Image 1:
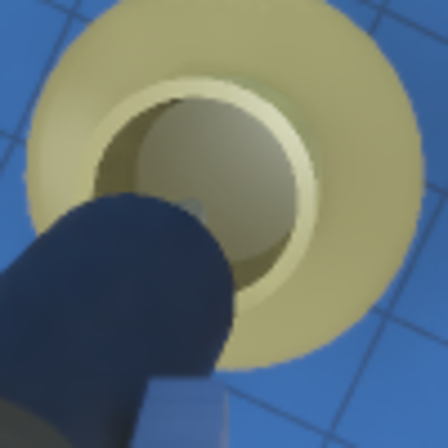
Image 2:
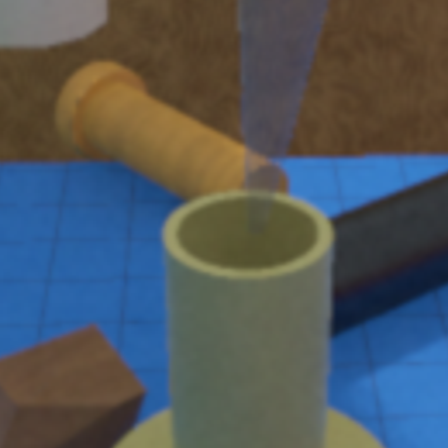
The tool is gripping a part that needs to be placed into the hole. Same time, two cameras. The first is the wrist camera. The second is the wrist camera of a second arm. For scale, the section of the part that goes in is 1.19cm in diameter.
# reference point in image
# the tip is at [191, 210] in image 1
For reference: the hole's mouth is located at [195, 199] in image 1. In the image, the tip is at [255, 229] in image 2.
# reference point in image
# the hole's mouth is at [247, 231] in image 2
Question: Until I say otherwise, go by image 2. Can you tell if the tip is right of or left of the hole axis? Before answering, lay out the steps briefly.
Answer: Tip at [255, 229], hole at [247, 231]
Gap along the axis ≈ 0.3 mm
Pushed straight in, it lands at [255, 231]
Its miss has a component of 8.0 px right
Scale that way ≈ 7.74 px/mm
Offset = 8.0 / 7.74 = 1.0 mm
=> Right
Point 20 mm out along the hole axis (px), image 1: [176, 215]
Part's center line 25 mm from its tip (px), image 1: [154, 263]
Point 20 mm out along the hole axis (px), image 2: [247, 91]
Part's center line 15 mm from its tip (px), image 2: [268, 125]
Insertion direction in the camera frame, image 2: [-0.01, 0.87, 0.50]
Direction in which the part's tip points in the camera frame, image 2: [-0.11, 0.87, 0.49]
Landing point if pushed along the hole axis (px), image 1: [192, 210]
